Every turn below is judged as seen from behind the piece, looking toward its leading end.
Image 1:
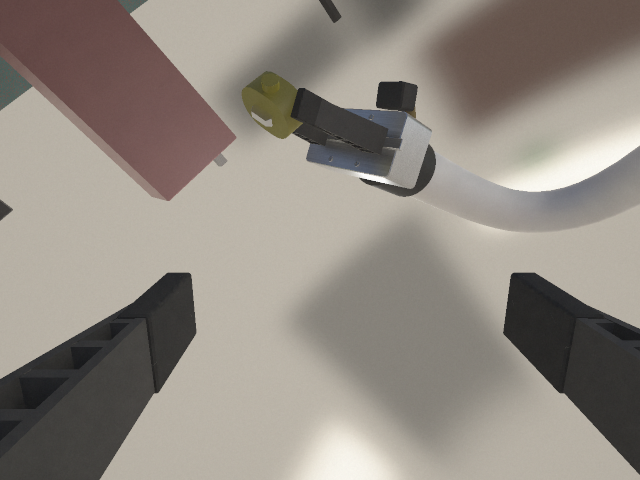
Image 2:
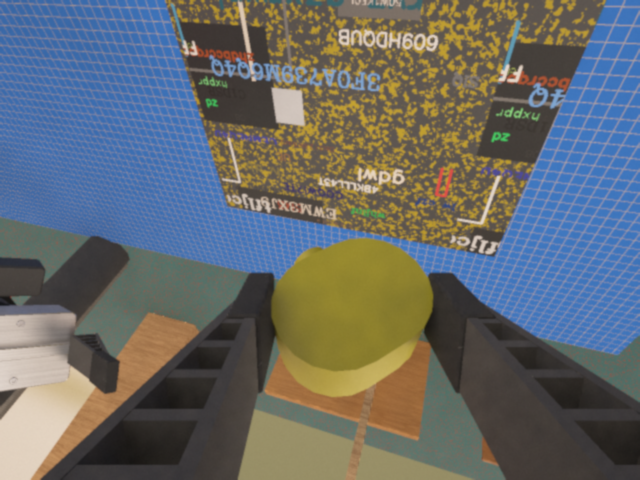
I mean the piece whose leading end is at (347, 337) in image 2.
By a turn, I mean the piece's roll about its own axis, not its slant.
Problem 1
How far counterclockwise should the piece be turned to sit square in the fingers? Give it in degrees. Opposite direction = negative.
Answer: -31.6
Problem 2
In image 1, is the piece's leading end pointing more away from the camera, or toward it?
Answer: Toward
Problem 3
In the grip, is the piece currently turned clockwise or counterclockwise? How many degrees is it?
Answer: Counterclockwise, 31.6°
